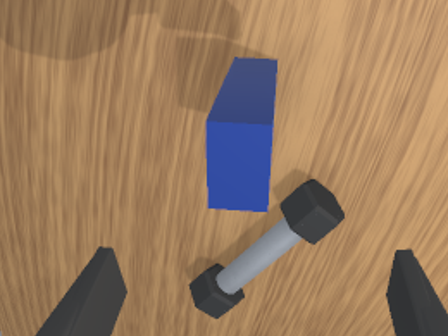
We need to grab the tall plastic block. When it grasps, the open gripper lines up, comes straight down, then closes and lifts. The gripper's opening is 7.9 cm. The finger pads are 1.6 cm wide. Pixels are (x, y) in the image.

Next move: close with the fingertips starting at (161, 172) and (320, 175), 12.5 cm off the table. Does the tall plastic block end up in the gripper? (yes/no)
no
